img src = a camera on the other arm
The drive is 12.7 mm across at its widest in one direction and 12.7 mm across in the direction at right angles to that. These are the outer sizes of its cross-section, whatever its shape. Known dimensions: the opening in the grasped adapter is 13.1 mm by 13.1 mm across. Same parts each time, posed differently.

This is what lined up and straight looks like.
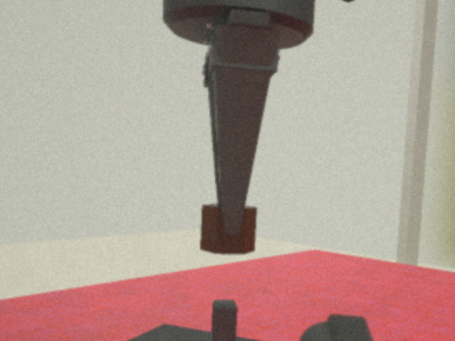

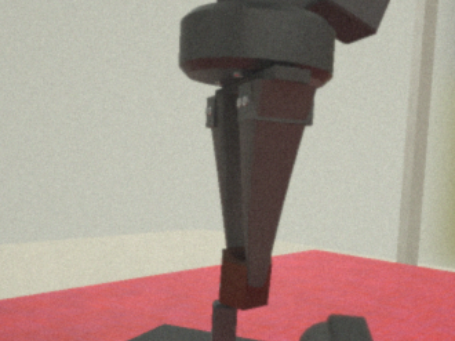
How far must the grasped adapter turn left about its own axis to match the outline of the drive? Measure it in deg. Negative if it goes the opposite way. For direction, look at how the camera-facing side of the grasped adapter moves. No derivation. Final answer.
25.0
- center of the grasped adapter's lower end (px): [242, 297]

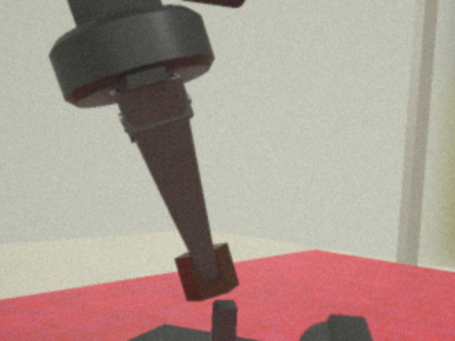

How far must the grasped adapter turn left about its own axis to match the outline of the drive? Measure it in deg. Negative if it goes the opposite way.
1.0
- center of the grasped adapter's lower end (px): [213, 293]

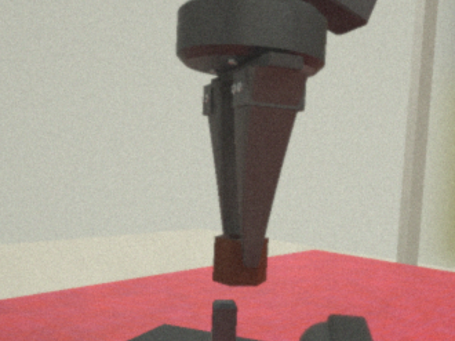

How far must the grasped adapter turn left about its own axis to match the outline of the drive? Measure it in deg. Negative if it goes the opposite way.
2.0
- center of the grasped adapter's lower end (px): [239, 281]

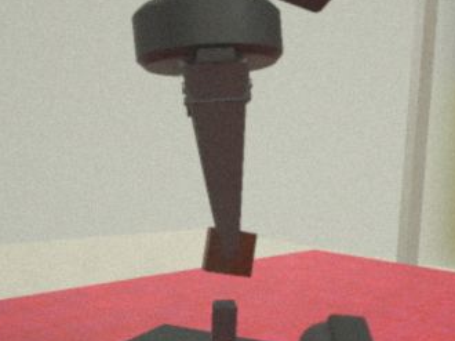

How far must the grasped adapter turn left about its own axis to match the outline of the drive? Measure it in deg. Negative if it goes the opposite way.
-26.5
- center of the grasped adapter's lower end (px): [225, 273]

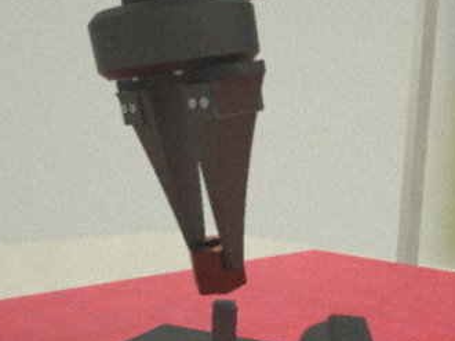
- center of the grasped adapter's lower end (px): [221, 284]

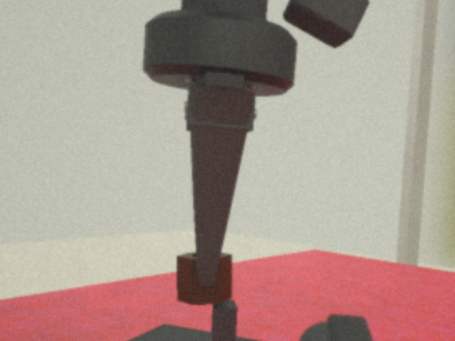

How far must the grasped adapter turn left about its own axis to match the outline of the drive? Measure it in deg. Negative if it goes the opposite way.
1.3
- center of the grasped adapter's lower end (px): [205, 299]
